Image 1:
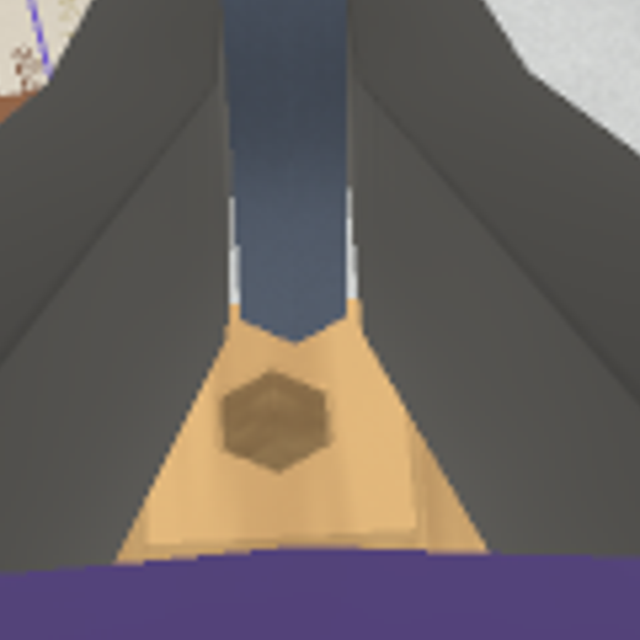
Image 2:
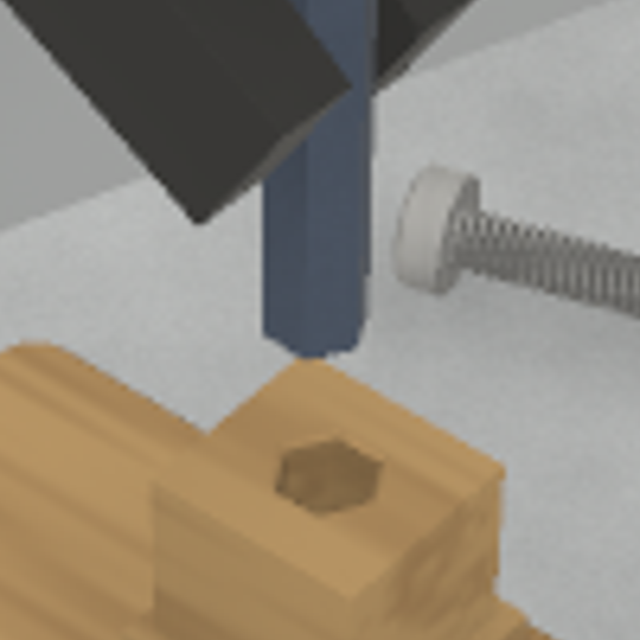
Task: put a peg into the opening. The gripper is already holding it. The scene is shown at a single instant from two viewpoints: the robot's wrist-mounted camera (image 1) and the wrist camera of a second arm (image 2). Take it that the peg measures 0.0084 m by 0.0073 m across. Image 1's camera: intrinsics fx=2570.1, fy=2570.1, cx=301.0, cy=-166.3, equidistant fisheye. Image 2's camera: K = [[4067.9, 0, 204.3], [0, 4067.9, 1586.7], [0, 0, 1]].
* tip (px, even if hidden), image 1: (293, 297)
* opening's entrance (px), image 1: (274, 416)
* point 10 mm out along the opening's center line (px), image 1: (271, 342)
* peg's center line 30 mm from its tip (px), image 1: (285, 14)
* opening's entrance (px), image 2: (327, 472)
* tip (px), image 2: (315, 328)
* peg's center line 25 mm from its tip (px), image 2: (319, 50)
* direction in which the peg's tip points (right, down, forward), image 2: [0.01, 0.52, 0.85]
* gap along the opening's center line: 16 mm
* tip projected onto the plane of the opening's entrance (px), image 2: (313, 483)
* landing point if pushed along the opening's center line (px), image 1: (296, 416)
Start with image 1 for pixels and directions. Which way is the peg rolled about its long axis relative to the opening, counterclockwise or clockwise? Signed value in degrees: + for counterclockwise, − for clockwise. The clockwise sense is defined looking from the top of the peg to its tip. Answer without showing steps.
-2
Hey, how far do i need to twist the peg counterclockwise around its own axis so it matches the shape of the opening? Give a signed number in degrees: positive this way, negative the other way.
+2
